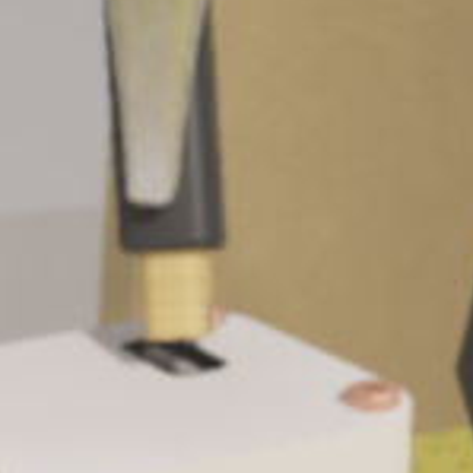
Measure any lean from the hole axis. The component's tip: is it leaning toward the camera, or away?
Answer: toward
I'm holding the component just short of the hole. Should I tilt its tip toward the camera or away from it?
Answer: Away from the camera.
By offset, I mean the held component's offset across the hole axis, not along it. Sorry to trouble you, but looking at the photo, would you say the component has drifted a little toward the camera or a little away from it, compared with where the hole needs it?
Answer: toward
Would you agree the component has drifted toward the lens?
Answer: Yes
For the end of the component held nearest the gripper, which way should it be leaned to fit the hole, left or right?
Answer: right
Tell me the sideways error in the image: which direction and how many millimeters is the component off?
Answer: Right, 1.0 mm
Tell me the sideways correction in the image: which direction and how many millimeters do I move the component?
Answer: Left, 1.0 mm
